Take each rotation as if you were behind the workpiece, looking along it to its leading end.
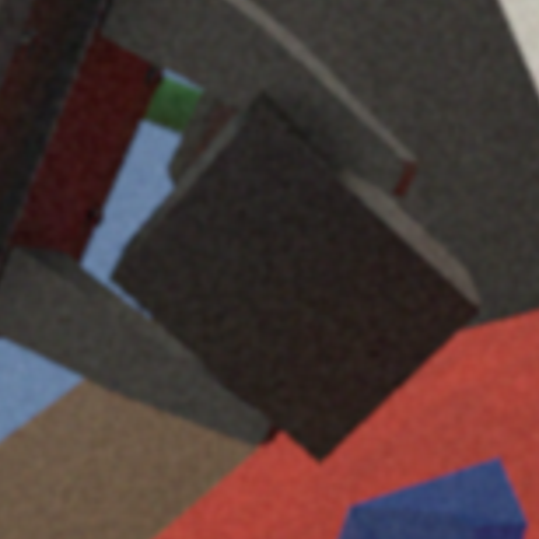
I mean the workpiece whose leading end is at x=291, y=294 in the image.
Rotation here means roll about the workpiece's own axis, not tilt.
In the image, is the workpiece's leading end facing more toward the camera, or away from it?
Toward
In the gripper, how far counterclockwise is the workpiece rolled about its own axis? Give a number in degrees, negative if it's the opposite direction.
17
